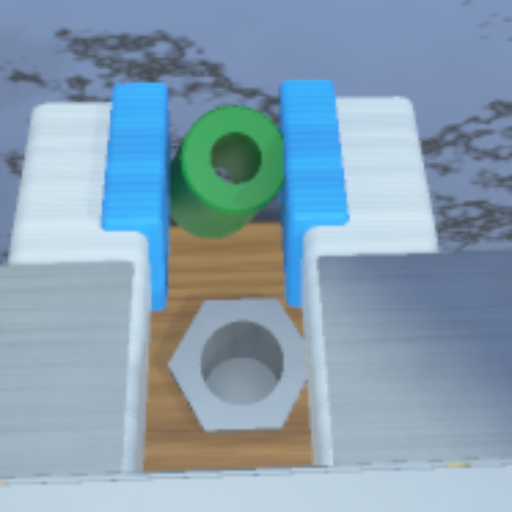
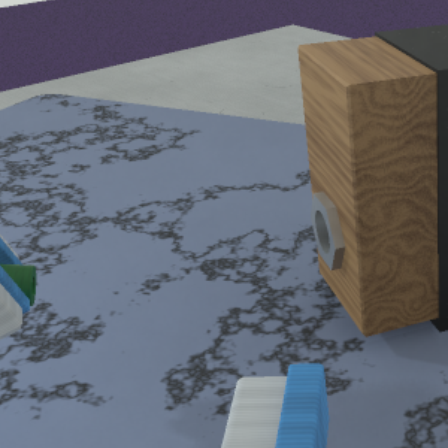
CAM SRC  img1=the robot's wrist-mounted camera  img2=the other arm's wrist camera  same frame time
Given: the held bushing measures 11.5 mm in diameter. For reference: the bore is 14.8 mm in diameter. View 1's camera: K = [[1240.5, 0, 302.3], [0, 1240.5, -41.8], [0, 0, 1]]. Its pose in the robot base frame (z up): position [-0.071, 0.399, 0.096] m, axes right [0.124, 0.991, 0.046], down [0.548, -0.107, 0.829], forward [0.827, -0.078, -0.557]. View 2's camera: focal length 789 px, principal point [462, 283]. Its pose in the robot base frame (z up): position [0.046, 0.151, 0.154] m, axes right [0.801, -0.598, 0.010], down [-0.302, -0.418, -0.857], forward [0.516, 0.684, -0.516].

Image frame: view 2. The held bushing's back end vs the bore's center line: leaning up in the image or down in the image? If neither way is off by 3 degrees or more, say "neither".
Up
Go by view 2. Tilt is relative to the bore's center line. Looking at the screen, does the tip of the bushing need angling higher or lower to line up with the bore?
Higher
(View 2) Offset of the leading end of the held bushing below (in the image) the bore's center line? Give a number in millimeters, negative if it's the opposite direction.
-1.8
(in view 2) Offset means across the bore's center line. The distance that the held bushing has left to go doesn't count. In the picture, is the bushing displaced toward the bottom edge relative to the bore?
No
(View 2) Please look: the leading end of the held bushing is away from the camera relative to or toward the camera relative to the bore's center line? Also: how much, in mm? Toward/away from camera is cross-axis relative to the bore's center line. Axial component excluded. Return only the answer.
Toward, 5.7 mm
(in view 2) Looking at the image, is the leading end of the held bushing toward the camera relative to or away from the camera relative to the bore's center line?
Toward
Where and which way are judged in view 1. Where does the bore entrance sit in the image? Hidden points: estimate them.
[242, 362]
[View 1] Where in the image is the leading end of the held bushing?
[211, 189]
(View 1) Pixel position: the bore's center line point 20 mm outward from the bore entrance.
[242, 326]
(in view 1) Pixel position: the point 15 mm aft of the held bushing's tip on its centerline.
[232, 162]
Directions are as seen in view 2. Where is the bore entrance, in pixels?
[322, 232]
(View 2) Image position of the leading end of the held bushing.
[33, 285]
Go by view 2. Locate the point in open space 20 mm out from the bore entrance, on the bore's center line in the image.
[262, 244]
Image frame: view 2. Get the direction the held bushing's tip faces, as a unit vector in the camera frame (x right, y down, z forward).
[0.93, 0.04, 0.37]
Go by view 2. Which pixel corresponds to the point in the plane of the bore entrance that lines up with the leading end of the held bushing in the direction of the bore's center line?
[325, 225]
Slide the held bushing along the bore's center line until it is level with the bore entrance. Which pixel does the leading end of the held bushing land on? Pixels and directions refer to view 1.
[218, 387]
